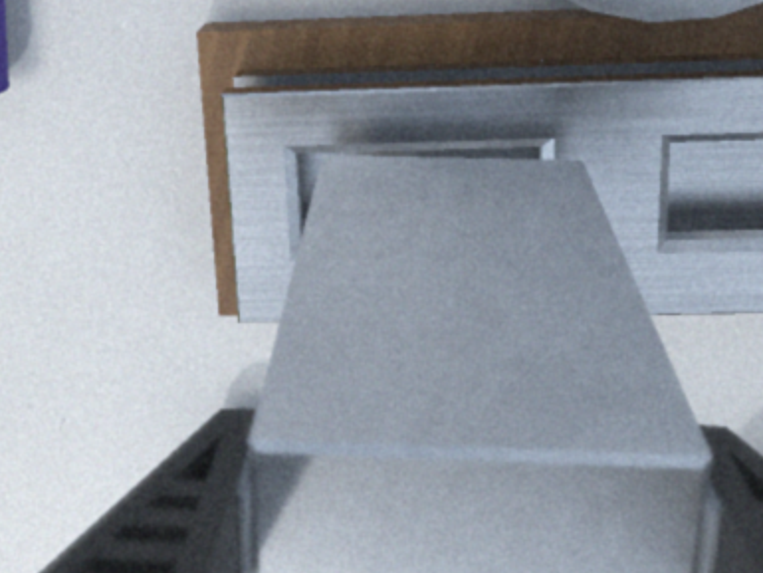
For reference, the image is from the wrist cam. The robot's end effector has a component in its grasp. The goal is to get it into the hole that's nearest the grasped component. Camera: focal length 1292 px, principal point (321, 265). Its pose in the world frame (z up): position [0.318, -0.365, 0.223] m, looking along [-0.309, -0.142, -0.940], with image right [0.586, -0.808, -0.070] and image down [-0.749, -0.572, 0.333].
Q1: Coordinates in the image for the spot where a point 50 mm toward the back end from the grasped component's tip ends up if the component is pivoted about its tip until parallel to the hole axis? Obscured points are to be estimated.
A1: (460, 337)
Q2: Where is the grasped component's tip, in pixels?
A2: (450, 205)
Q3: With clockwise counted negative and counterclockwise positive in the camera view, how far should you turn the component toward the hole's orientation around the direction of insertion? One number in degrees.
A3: +3°
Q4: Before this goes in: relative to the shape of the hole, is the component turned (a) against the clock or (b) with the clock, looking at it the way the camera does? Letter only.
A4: b
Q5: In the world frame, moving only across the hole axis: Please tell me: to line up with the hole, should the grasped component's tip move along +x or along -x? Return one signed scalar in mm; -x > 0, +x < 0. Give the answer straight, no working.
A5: 4.8
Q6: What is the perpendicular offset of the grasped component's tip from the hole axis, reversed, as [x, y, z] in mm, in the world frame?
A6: [-4.8, 2.0, 0.0]
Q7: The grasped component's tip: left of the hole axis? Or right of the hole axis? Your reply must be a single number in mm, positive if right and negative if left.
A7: 4.6
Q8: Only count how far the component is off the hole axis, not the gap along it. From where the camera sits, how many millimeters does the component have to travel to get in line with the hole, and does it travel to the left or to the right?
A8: 4.6 mm, to the left
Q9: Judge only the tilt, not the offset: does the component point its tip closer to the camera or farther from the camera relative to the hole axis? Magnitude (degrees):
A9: Closer, 1°
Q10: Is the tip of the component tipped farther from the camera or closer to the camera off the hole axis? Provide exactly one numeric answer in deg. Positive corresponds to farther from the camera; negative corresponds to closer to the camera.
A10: -1
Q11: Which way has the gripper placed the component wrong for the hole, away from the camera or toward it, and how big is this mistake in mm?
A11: Toward the camera, 2.4 mm.
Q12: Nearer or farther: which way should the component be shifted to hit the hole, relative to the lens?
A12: Farther
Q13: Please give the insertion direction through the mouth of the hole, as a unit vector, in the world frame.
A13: [0.00, 0.00, -1.00]
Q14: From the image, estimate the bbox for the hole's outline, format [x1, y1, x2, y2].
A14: [294, 149, 542, 251]
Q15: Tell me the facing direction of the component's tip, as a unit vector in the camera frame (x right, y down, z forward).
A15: [0.07, -0.35, 0.94]
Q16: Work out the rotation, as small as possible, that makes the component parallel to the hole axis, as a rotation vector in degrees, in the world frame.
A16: [0, 1, 0]
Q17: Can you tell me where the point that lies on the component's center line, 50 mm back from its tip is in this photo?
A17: (460, 343)
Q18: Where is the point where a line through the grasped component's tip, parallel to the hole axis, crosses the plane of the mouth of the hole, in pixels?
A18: (448, 185)
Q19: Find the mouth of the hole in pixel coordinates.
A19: (418, 201)
